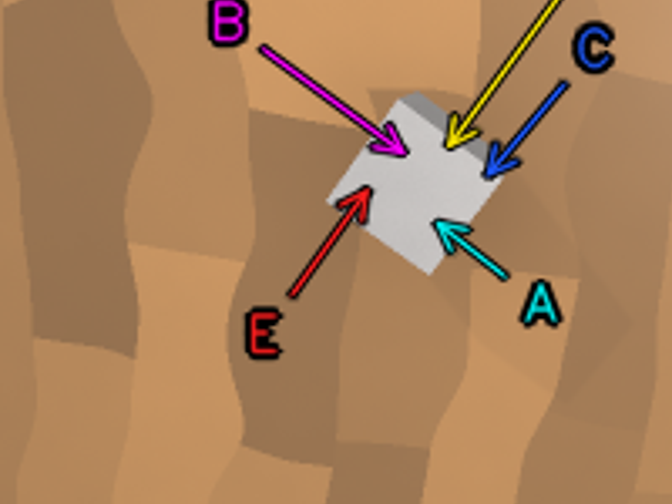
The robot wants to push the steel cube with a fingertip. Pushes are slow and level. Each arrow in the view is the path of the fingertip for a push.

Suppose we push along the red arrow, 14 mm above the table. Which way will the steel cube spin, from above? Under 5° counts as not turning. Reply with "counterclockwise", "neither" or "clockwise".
clockwise

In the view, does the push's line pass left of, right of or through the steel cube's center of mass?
Left of it

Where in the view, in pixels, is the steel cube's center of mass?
(423, 179)

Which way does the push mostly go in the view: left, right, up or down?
up

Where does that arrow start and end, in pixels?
From (292, 294) to (366, 191)
